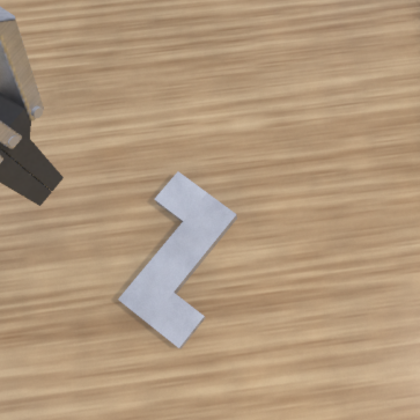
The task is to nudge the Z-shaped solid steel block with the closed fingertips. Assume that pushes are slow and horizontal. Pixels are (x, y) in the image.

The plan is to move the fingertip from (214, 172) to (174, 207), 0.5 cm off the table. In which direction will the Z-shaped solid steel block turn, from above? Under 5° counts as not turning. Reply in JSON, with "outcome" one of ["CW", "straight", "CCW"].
{"outcome": "CCW"}
